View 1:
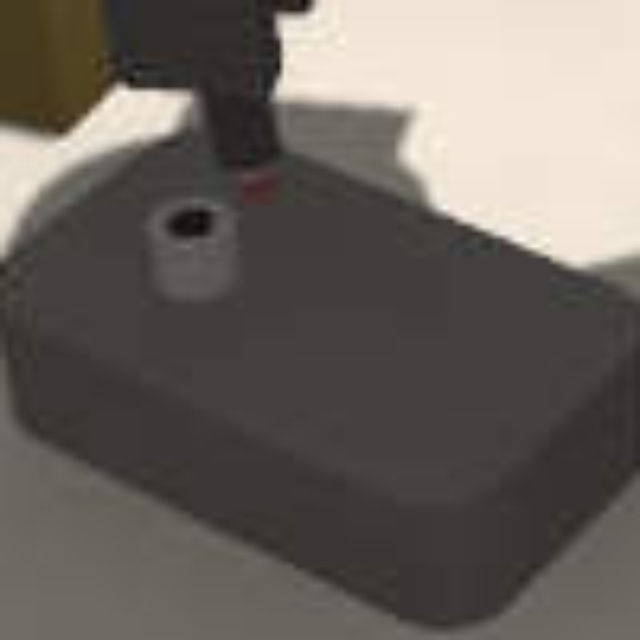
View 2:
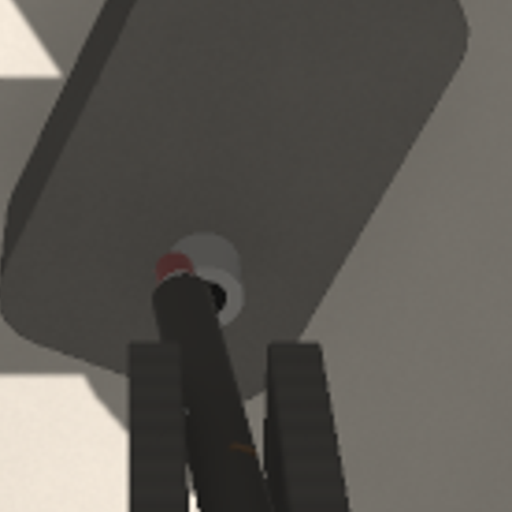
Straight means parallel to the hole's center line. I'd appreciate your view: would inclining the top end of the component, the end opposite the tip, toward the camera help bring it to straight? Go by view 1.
No
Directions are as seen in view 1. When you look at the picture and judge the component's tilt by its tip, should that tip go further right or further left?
The tip should go further left.
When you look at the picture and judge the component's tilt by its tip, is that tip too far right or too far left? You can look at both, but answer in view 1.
The tip is too far right.
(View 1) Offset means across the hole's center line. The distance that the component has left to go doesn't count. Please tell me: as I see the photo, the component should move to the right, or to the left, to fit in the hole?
To the left
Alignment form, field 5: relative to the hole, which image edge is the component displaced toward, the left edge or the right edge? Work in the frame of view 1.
Right edge
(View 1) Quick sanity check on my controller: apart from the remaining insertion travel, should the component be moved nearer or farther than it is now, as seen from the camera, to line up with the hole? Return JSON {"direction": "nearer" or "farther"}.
{"direction": "nearer"}
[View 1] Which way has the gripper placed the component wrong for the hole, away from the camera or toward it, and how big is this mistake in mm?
Away from the camera, 1 mm.
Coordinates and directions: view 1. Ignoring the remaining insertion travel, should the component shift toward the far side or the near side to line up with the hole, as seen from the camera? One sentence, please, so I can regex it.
It should shift toward the near side.
